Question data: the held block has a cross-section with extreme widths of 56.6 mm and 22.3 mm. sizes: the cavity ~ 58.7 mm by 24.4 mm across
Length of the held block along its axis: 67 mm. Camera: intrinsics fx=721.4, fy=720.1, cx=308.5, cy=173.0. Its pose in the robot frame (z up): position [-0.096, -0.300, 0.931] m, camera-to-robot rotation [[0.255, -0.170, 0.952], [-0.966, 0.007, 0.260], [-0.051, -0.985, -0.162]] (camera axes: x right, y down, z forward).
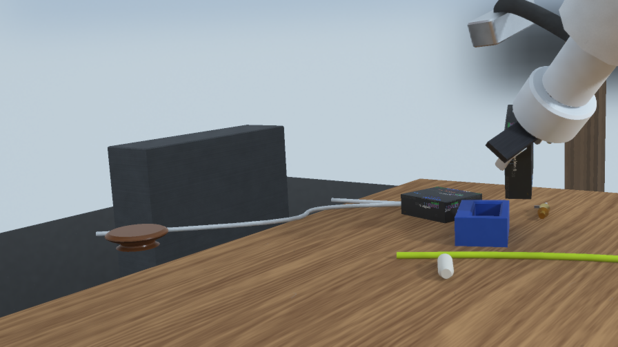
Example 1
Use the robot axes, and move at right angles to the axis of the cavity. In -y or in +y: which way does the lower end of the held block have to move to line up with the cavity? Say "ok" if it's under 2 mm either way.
+y
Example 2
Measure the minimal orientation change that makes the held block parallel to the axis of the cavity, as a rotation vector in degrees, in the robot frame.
[1, 21, 0]
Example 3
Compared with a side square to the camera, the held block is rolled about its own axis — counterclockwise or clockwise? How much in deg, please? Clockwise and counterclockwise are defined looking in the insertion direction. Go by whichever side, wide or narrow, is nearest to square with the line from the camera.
3 degrees clockwise
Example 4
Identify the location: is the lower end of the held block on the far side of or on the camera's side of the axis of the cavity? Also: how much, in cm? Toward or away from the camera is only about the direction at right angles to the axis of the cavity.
Hard to tell from this view: probably between 1.40 cm to the camera's side and 0.50 cm to the far side. A closer look or another angle would help.
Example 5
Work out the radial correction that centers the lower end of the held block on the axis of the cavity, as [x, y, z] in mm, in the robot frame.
[1.3, 29.9, 0.0]
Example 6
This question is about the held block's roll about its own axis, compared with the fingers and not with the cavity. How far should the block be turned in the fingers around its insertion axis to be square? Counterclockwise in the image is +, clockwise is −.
-31°
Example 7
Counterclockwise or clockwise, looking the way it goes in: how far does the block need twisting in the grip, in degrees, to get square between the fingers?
clockwise, 31 degrees
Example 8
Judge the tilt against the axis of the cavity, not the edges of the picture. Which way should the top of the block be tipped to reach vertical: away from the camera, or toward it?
away
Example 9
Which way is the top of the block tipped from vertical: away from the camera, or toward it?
toward
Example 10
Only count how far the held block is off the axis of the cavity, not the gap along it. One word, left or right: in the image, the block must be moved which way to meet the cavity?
left
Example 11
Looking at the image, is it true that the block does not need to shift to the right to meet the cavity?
Yes
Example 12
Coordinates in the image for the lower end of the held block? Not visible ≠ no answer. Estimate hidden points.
[519, 183]
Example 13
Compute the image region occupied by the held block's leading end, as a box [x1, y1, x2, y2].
[506, 167, 532, 199]
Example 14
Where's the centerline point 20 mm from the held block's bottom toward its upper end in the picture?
[519, 164]
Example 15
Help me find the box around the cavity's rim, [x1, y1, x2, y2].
[471, 201, 501, 215]
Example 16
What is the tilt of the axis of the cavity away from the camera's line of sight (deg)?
78
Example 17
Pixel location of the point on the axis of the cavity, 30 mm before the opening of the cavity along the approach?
[486, 176]
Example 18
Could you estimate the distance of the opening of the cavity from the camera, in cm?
69.8 cm
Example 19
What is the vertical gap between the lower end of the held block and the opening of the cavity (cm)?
2.44
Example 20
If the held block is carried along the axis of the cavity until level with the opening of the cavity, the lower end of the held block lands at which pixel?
[519, 208]
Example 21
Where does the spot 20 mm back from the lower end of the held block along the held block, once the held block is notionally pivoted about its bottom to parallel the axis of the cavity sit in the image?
[519, 161]
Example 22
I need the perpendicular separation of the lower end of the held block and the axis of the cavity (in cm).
2.99
